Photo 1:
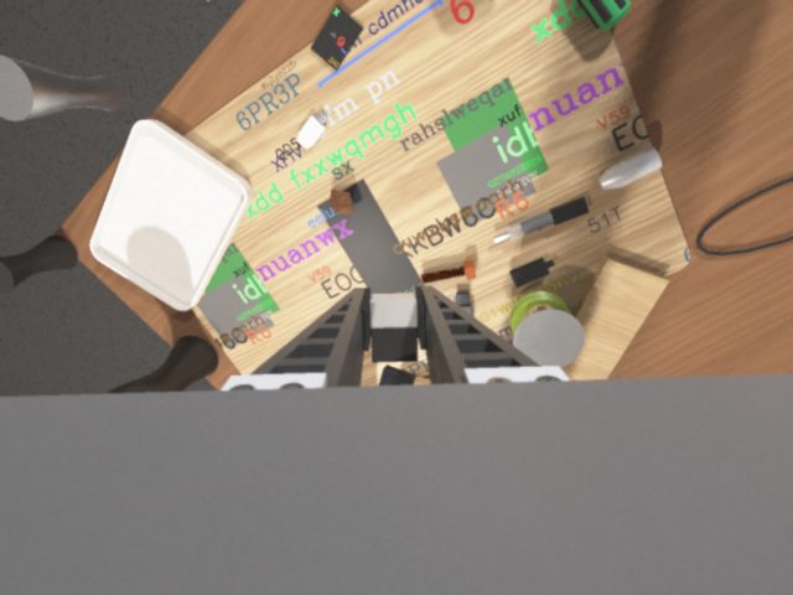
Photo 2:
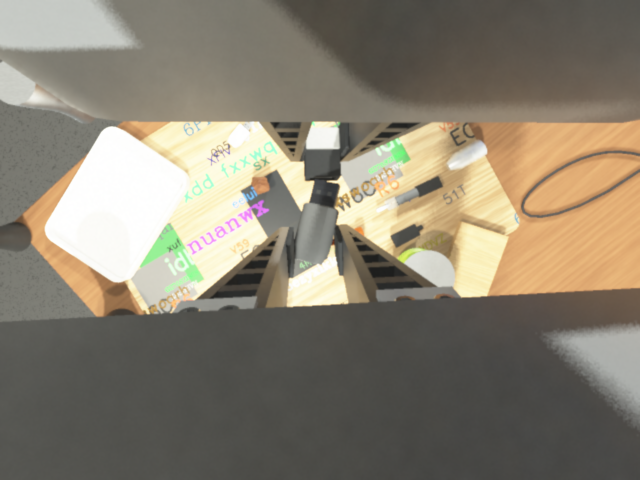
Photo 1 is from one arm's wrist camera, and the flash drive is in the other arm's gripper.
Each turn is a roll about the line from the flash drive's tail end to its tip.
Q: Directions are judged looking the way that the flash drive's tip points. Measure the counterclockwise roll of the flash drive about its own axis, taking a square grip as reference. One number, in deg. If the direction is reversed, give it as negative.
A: 12
